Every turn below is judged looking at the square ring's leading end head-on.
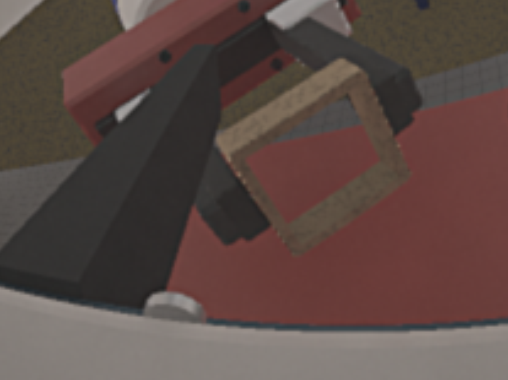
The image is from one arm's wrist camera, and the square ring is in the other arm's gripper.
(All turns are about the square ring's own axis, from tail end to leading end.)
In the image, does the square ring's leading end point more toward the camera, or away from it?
Toward
